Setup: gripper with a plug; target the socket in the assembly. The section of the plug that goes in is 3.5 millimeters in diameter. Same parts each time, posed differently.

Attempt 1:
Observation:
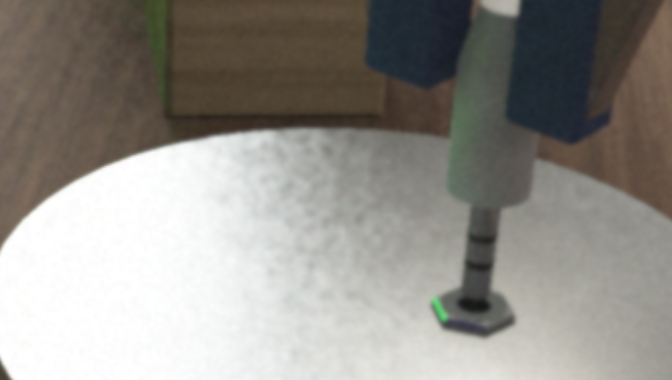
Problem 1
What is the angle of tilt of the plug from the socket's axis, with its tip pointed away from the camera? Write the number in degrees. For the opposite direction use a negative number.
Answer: 0
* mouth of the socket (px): [474, 304]
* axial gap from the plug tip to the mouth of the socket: 0.0013 m

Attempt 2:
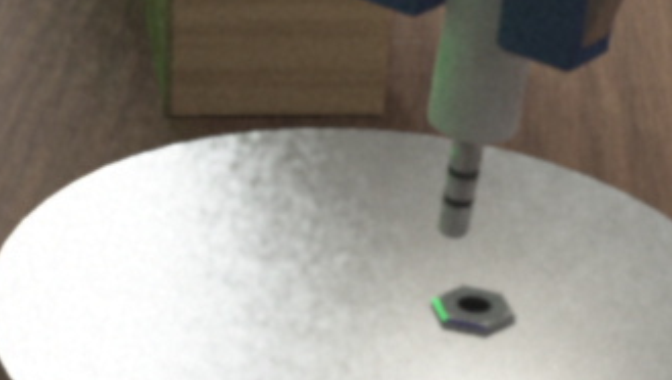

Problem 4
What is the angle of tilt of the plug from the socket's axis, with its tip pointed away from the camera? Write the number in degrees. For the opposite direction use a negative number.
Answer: 2
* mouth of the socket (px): [474, 304]
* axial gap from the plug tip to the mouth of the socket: 0.0118 m

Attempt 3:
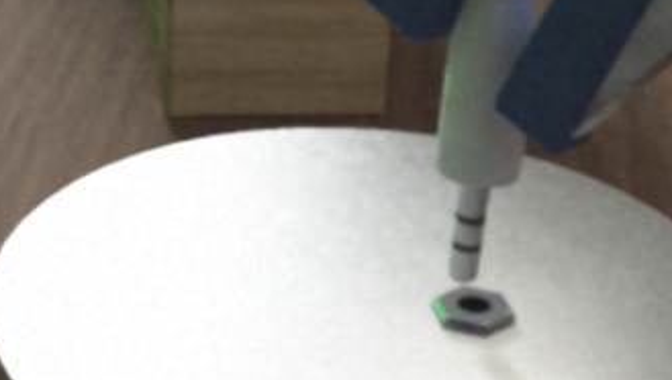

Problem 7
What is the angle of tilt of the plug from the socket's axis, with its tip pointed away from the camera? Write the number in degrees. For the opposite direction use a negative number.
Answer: -1
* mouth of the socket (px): [474, 304]
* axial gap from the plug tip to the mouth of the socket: 0.0033 m

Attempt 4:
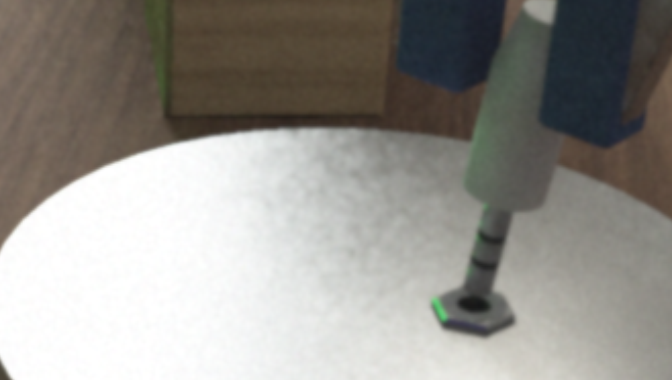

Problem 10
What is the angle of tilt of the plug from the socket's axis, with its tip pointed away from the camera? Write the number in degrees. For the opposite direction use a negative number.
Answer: 2
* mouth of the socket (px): [474, 304]
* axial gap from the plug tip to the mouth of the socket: 0.0017 m

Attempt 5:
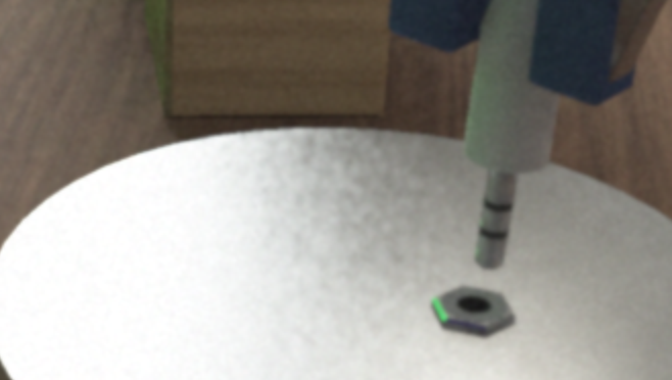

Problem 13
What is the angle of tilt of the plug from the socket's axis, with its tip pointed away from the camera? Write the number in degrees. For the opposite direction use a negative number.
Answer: -3
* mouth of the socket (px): [474, 304]
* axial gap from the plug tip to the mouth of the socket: 0.0042 m

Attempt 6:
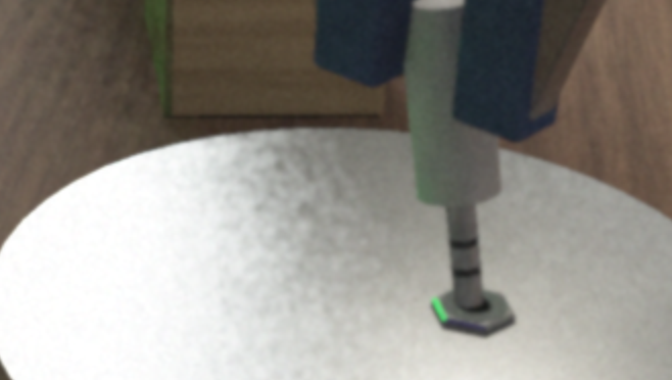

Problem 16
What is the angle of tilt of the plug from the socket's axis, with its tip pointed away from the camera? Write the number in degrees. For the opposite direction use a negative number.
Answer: -7
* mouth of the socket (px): [474, 304]
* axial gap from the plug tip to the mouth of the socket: 0.0004 m
